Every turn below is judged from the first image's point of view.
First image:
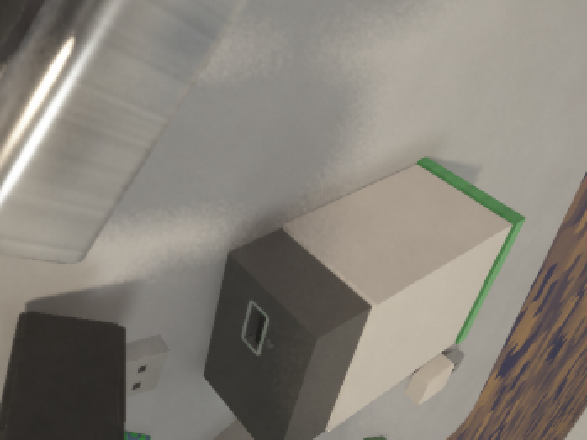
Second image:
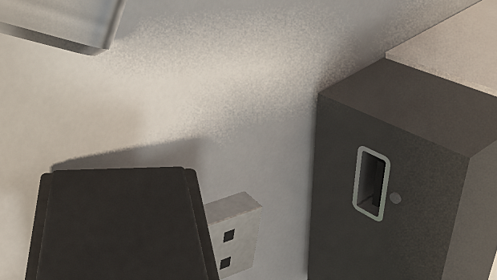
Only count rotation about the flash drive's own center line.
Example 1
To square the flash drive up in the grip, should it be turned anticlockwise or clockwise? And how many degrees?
3.1 deg anticlockwise

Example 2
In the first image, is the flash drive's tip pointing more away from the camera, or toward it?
Away
